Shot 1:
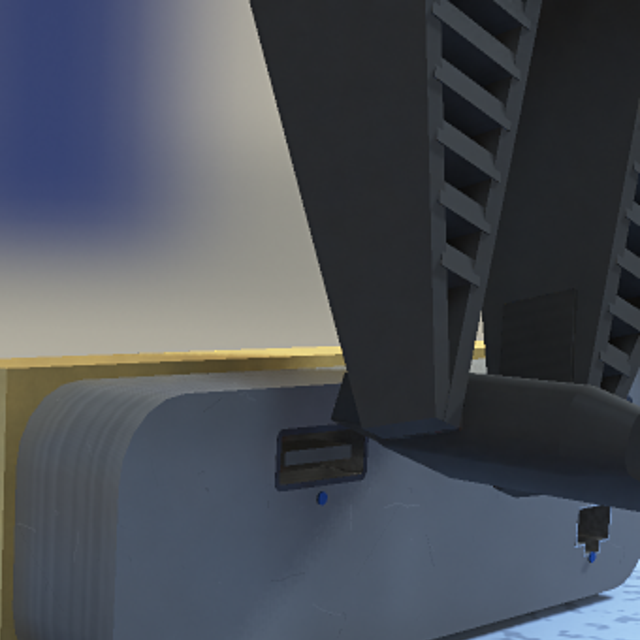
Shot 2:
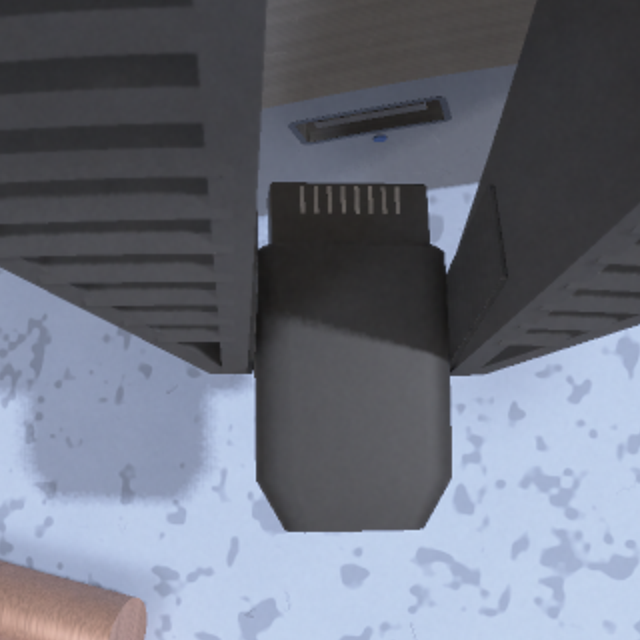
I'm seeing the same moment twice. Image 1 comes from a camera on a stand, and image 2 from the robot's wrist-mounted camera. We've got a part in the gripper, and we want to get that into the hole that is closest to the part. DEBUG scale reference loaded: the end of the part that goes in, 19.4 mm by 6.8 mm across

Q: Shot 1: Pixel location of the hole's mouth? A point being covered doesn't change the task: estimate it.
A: [323, 455]
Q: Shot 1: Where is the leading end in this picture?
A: [379, 416]
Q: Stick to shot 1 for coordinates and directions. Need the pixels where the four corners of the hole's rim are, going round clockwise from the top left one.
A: [281, 435], [365, 427], [362, 474], [278, 485]
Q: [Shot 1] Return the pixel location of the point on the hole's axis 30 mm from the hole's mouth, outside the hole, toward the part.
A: [506, 485]
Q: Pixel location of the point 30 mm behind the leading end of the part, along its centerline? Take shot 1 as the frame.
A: [573, 444]
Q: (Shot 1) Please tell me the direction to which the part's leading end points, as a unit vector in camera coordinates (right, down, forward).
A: [-0.59, -0.13, 0.80]
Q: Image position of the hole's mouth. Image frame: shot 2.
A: [371, 121]
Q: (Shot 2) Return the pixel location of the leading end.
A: [345, 190]
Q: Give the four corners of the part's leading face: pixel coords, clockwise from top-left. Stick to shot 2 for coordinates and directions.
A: [269, 181], [427, 183], [415, 200], [267, 198]
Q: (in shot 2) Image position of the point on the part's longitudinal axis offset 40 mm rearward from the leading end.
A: [353, 514]
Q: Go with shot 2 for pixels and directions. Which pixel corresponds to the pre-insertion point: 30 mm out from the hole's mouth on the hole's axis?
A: [398, 337]
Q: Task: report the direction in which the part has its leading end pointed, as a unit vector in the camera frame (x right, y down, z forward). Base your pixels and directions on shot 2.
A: [-0.01, -1.00, 0.04]
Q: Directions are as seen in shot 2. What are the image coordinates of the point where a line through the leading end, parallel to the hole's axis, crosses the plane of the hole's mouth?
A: [334, 105]
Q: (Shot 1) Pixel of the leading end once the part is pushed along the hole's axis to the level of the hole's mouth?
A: [311, 407]
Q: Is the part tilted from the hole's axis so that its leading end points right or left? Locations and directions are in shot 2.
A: Right
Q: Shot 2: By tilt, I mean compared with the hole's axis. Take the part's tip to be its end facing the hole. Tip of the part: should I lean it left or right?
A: Left.
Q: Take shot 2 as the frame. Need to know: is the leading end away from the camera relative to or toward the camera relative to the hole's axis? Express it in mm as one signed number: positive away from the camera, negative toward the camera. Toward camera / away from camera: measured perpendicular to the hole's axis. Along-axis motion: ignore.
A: -6.7
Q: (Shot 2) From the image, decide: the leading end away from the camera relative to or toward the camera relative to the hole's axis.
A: Toward
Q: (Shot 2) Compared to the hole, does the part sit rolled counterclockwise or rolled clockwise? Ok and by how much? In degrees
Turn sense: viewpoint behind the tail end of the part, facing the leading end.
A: Clockwise, 20°
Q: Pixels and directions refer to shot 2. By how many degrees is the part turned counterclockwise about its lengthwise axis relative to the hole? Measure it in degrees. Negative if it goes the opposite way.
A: -20
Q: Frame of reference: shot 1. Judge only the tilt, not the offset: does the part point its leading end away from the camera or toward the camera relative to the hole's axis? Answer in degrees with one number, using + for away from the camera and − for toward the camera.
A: +4
